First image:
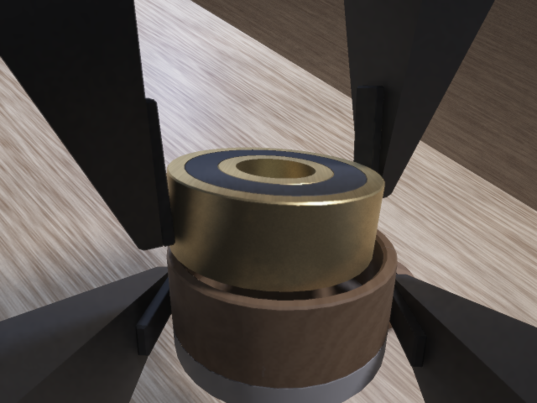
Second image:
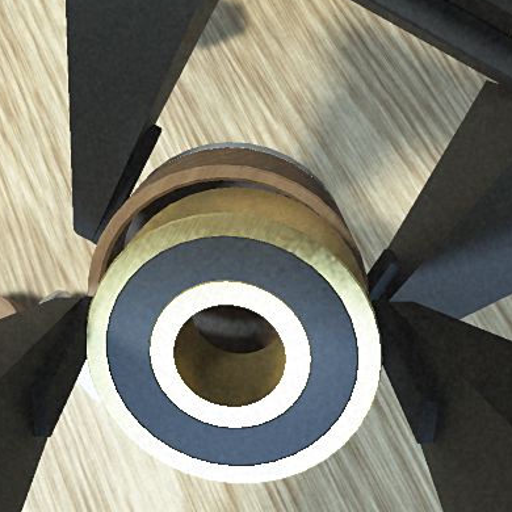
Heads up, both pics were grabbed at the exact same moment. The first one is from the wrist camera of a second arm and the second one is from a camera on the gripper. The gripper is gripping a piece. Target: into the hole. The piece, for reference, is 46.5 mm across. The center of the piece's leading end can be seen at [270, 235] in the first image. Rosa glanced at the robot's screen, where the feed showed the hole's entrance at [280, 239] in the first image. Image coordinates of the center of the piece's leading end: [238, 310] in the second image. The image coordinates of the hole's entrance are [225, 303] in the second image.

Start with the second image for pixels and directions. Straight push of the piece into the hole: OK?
No. Tilt the piece's rear end 3° right, pivoting on its leading end. Move the piece 2.4 mm left. Then guide it straight in.
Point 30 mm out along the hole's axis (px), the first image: [283, 110]
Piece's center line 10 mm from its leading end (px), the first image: [273, 194]
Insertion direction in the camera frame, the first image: [-0.01, 0.95, 0.32]
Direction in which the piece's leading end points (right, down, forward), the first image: [-0.06, 0.95, 0.31]
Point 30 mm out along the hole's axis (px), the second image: [212, 403]
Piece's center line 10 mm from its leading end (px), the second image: [233, 336]
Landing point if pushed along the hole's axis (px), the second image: [238, 306]
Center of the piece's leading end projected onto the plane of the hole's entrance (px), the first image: [270, 240]
